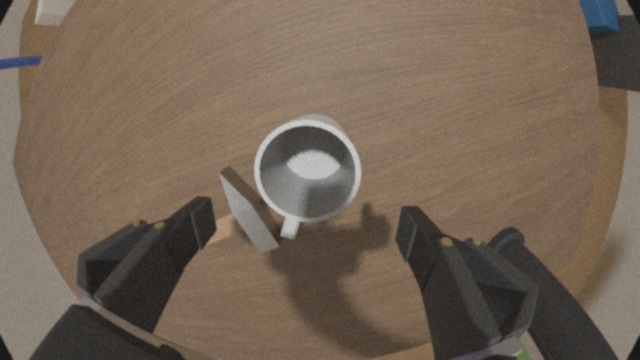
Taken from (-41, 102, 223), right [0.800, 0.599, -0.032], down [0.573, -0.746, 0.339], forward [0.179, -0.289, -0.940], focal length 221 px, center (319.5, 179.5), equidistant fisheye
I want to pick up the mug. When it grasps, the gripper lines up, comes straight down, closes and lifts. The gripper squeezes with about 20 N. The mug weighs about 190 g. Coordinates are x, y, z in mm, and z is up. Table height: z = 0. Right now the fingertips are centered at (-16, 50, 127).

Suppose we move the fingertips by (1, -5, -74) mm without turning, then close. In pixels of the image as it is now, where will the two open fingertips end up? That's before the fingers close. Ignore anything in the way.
(251, 177) and (369, 182)

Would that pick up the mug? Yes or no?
Yes
